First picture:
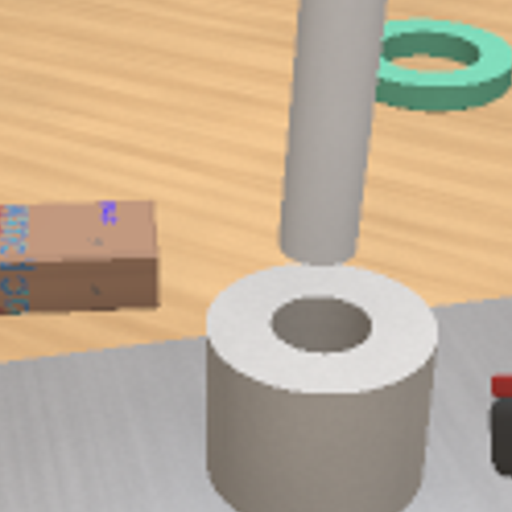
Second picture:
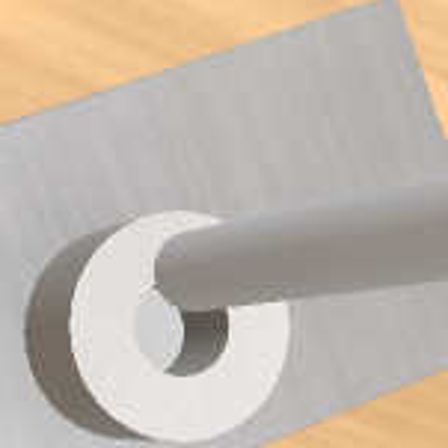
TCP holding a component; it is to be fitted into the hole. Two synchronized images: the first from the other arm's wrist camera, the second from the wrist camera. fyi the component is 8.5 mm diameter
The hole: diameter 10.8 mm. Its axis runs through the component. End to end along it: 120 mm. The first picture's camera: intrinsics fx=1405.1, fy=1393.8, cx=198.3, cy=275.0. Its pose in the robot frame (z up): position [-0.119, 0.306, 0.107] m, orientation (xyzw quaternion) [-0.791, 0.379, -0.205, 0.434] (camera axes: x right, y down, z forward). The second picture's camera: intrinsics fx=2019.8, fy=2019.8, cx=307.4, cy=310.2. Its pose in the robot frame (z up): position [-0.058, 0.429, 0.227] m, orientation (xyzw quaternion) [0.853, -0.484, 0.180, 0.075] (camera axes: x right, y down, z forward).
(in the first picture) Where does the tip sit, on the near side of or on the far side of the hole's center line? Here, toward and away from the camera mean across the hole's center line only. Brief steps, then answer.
The first picture: tip at (317, 245), hole at (321, 324)
The second picture: tip at (192, 271), hole at (181, 326)
Let g be the gap along the axis, d the offset away from the first picture's camera, and s the offset to the right in the first picture
s ≈ -0.8 mm
In the first picture it looks 8.5 mm out along the axis: 0.82 g + 0.57 d = 8.5
In the second picture it looks -5.5 mm across the axis (down is positive): -1.0 d + 0.08 s = -5.5
Solving: g = 6.6 mm, d = 5.4 mm
=> Far side
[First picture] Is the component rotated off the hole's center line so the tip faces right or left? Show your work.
Tip at (317, 245)
20 mm back along its center line: (335, 76)
If it were straight, that would be at (325, 75)
The difference has a component of 9.6 px right
At about 10.05 px/mm, that's 9.6 / 10.05 = 1.0 mm
Its back end leans asin(1.0 / 20) = 3° that way, so its tip points left
=> Left
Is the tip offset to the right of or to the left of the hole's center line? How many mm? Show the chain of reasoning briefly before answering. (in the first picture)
Tip at (317, 245), hole at (321, 324)
Gap along the axis ≈ 6.6 mm
Pushed straight in, it lands at (314, 295)
Its miss has a component of 7.9 px left
Scale that way ≈ 9.26 px/mm
Offset = 7.9 / 9.26 = 0.9 mm
=> Left, 0.9 mm
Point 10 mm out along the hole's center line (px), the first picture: (325, 244)
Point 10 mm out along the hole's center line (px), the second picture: (213, 322)
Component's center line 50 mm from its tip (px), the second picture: (419, 231)
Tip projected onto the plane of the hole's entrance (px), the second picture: (172, 275)
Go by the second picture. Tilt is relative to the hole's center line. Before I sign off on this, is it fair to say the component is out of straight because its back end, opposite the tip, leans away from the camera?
Yes
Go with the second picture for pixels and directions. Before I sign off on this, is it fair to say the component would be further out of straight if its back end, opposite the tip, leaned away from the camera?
Yes
